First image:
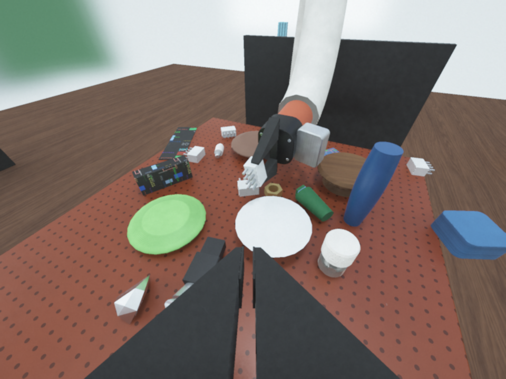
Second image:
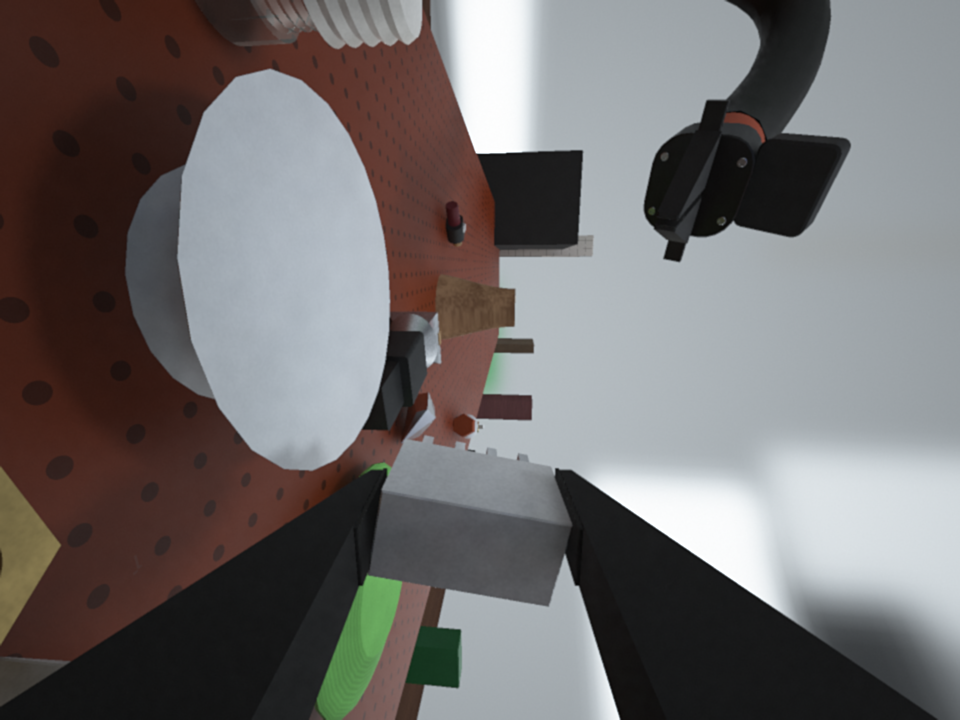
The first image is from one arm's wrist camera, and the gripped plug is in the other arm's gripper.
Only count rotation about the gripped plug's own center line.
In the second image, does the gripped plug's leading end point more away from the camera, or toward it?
away
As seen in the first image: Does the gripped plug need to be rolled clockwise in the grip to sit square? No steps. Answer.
yes
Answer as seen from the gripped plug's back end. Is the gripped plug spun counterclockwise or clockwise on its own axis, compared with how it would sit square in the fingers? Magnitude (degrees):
12 degrees clockwise
